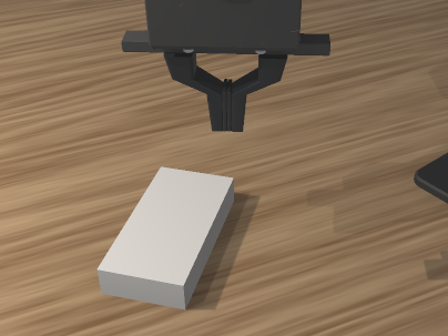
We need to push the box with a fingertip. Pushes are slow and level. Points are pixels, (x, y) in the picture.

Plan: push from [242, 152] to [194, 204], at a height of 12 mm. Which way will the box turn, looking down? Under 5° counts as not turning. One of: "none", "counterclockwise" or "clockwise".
none
